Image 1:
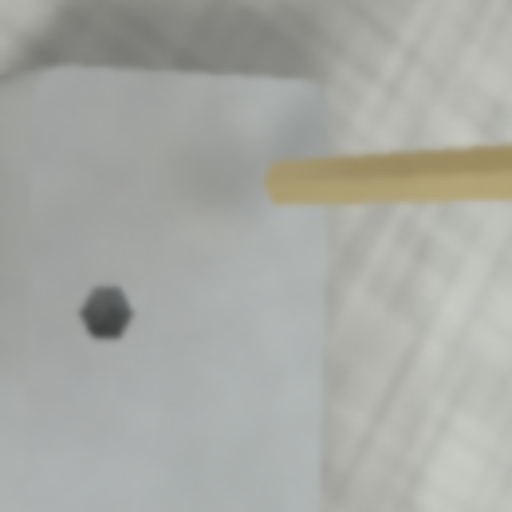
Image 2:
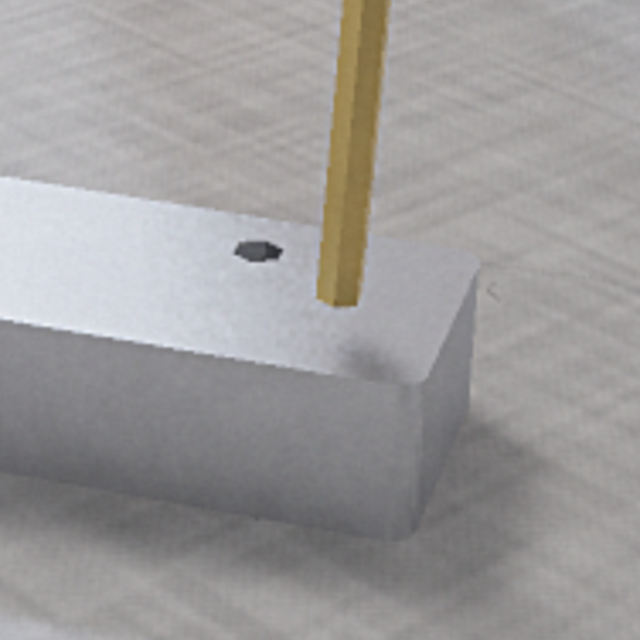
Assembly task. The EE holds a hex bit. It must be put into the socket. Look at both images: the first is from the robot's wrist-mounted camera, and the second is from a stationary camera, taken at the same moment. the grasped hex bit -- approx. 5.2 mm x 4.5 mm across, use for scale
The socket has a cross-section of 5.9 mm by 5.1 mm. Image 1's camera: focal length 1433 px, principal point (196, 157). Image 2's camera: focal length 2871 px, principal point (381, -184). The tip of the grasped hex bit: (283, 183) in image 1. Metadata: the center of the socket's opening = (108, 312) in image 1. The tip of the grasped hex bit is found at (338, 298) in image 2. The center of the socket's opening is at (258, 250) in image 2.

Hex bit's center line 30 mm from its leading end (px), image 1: (472, 174)
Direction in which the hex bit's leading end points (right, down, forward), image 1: [-0.48, 0.04, 0.88]
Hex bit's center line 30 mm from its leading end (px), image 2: (362, 45)
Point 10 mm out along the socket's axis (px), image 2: (262, 170)
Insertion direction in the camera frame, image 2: [-0.06, 0.95, 0.30]
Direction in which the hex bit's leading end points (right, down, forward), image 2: [-0.09, 0.93, 0.36]
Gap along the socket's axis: 5 mm
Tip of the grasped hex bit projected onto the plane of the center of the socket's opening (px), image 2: (336, 337)
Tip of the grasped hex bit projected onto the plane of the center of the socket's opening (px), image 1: (261, 182)
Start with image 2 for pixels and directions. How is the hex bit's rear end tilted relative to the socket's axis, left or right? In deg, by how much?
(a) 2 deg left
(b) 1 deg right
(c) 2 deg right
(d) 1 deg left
c
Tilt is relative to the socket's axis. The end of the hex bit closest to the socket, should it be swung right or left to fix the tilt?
It should be swung right.
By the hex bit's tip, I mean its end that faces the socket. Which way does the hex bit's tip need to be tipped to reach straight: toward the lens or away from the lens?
Toward the lens, by 4°.
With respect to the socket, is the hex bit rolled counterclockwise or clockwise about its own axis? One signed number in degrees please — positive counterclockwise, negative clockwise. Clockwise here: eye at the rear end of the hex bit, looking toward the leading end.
2
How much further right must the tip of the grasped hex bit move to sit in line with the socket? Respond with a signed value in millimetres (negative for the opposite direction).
-9
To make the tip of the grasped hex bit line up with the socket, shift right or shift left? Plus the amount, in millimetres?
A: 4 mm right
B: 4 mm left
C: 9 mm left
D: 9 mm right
C
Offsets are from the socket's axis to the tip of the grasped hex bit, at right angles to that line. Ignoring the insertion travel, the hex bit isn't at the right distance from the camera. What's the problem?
It's too close to the camera.
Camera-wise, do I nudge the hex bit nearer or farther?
farther
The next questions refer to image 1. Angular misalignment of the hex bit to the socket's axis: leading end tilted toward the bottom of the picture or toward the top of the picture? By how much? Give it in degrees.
Down, 3 deg
